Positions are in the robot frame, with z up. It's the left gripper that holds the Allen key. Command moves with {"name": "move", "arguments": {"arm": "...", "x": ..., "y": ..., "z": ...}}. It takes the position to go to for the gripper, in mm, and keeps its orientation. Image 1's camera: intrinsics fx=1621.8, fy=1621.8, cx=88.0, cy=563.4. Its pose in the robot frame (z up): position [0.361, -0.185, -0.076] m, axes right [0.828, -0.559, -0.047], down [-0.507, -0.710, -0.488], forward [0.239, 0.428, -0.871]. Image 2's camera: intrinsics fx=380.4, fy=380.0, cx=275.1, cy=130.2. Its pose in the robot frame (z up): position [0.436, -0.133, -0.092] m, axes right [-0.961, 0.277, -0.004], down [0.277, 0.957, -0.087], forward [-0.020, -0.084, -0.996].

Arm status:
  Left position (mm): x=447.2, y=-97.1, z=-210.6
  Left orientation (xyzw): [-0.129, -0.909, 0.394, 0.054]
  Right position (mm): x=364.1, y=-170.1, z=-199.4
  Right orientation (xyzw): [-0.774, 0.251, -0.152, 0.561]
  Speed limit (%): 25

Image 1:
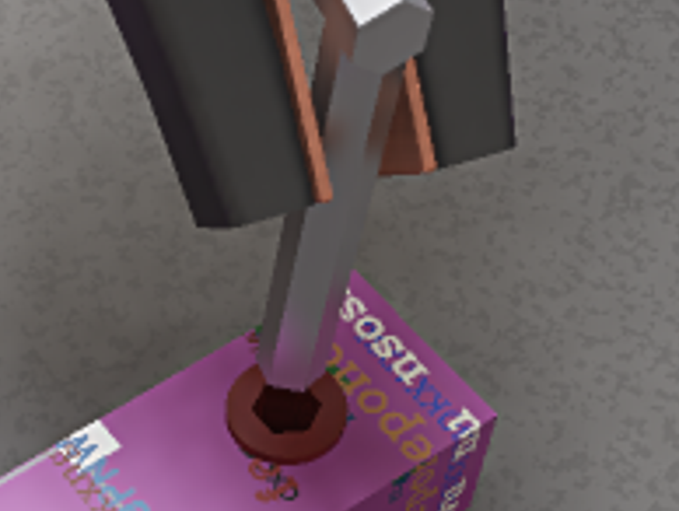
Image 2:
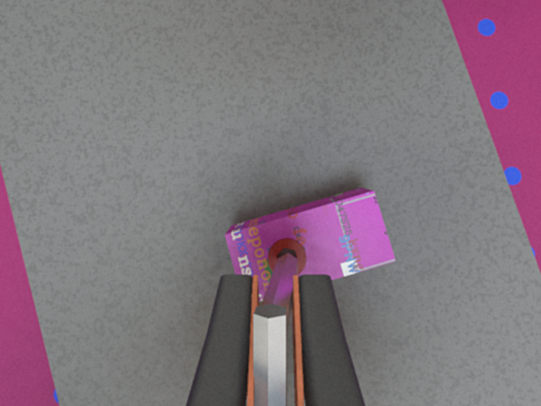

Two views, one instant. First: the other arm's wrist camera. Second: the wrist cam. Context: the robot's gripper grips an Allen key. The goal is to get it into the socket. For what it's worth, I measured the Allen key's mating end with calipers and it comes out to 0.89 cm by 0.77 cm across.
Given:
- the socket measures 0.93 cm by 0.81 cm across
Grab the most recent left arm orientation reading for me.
[-0.129, -0.909, 0.394, 0.054]
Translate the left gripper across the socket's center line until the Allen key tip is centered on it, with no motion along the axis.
{"name": "move", "arguments": {"arm": "left", "x": 447.3, "y": -97.2, "z": -210.6}}
